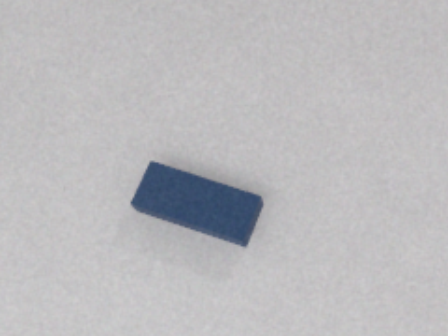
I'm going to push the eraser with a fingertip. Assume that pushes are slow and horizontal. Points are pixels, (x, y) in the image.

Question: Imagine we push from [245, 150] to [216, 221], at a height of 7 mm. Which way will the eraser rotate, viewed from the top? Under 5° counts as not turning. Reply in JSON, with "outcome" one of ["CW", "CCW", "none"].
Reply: {"outcome": "CW"}
